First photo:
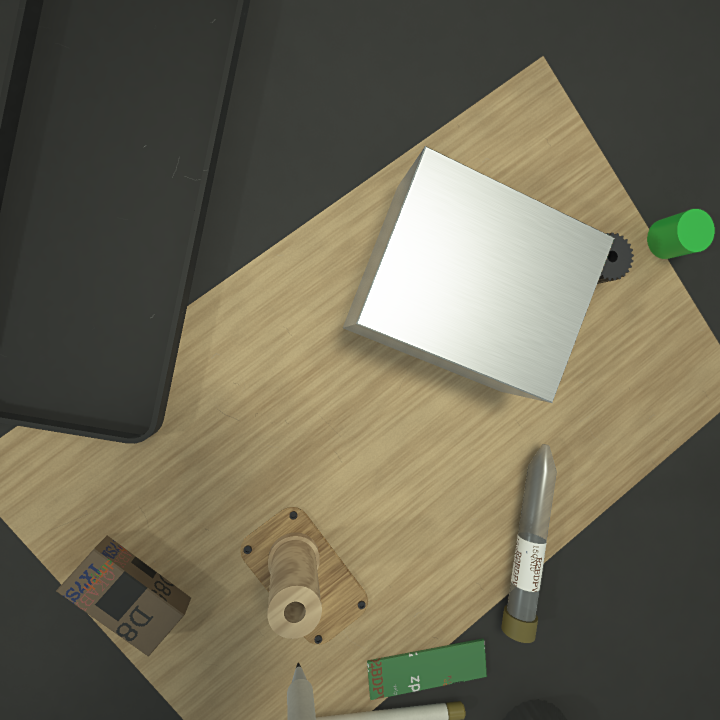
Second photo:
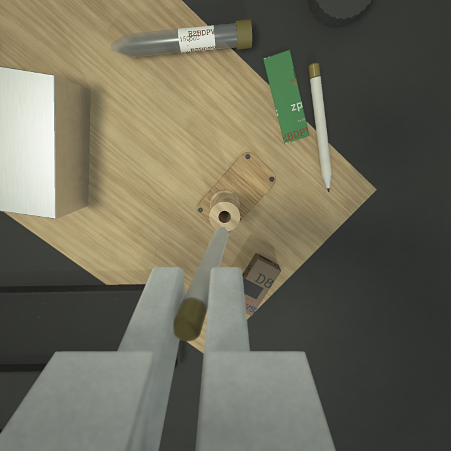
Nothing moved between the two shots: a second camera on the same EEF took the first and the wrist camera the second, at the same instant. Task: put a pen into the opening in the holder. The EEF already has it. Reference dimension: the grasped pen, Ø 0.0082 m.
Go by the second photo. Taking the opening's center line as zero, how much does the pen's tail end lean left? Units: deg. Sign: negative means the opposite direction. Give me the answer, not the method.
5

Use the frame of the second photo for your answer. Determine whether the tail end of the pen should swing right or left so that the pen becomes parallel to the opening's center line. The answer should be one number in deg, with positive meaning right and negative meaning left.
5

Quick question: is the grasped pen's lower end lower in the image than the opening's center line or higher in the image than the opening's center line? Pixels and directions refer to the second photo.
higher

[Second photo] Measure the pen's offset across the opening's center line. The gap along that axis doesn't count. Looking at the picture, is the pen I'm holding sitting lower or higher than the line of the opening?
higher

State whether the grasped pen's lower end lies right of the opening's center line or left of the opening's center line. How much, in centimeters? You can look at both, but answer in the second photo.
left, 0.02 cm
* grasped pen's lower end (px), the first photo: (298, 663)
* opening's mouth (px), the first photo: (294, 612)
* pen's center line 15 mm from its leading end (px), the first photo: (300, 692)
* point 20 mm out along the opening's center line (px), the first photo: (295, 643)
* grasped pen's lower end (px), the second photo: (224, 227)
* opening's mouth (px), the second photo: (224, 217)
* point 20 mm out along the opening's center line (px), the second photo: (224, 223)
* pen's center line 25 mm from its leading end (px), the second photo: (219, 239)
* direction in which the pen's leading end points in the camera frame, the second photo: [0.10, -0.26, 0.96]
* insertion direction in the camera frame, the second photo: [0.00, -0.26, 0.97]
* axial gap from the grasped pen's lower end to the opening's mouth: 3.10 cm
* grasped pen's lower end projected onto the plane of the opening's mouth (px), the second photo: (224, 215)
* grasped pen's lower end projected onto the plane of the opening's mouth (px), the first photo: (297, 612)
